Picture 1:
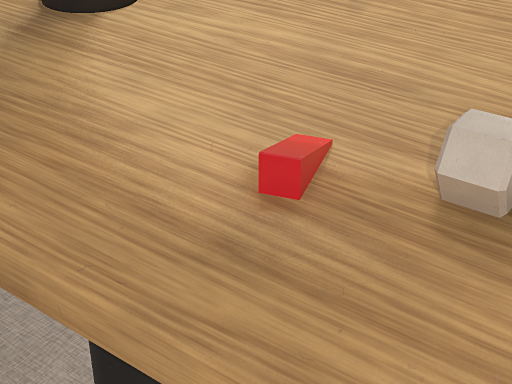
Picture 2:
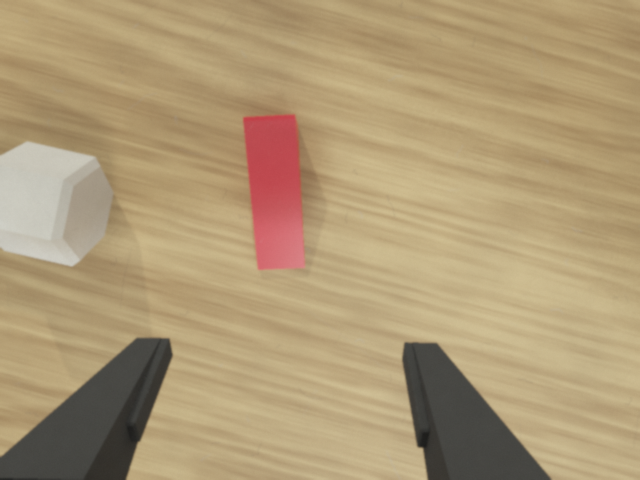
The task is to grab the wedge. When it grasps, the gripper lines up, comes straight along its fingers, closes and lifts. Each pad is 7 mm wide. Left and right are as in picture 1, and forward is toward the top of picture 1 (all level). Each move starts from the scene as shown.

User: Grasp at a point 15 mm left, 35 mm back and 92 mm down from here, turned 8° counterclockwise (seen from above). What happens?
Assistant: The fingers miss it, and close on air.

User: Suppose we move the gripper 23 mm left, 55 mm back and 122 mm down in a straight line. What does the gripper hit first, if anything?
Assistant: The table

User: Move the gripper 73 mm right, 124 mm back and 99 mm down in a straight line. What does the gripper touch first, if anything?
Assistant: The dumbbell

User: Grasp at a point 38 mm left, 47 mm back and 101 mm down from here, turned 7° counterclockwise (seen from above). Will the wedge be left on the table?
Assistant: Yes.

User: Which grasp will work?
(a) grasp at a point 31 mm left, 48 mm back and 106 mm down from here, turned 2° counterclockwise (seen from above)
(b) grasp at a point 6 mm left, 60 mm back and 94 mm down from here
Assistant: (b)
